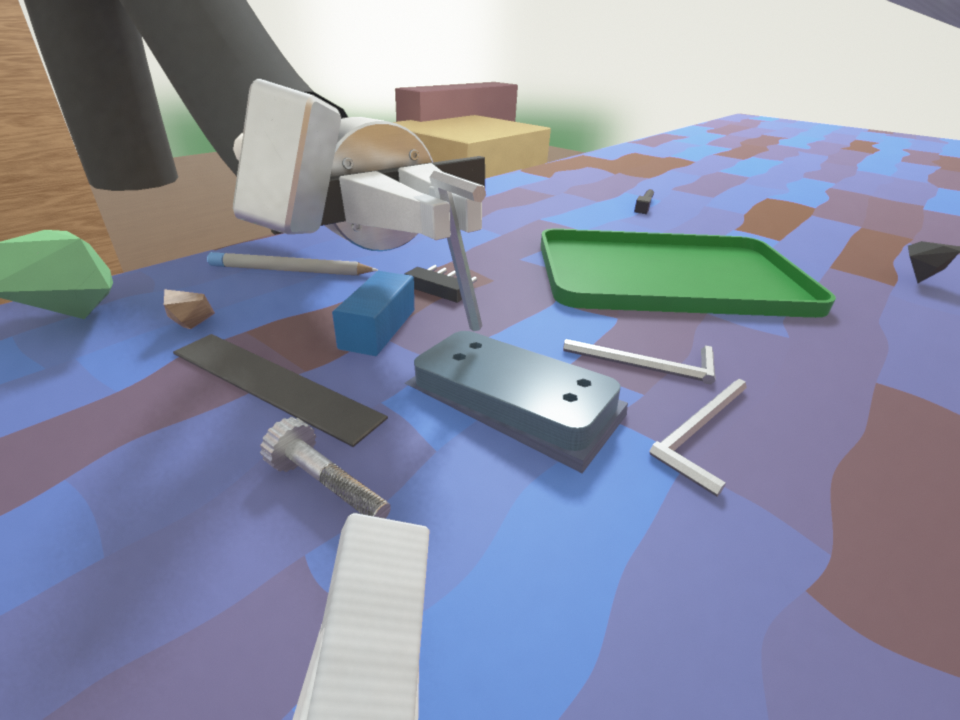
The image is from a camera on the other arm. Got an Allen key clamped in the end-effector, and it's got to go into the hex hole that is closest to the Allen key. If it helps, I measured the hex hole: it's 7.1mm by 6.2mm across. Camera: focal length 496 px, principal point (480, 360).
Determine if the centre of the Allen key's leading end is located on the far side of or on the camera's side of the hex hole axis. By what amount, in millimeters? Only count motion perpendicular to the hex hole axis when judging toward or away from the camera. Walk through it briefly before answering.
Tip at (476, 327), hex hole at (475, 345)
Gap along the axis ≈ 9.3 mm
Pushed straight in, it lands at (476, 344)
Its miss has a component of 0.7 px away from the camera
Scale that way ≈ 1.01 px/mm
Offset = 0.7 / 1.01 = 0.7 mm
Final answer: far side, 0.7 mm
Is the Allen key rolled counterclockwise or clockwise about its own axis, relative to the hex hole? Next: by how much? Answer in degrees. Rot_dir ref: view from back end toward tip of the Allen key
Hard to tell from this view: somewhere between 29° clockwise and 6° counterclockwise. A closer look or another angle would help.
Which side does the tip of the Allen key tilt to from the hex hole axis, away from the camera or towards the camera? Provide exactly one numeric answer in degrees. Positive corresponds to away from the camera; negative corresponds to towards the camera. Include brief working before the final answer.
If it were straight, the Allen key would be seen about 62° from end-on
It's seen about 53° from end-on
Its back end leans 62 - 53 = 9° towards the camera, so its tip points away from the camera
Final answer: 9
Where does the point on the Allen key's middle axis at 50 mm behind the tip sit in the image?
(453, 233)
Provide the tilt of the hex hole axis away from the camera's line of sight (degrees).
60°
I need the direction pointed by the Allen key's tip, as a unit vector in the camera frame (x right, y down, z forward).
[0.19, 0.74, 0.65]
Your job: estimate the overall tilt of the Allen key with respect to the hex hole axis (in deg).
14°
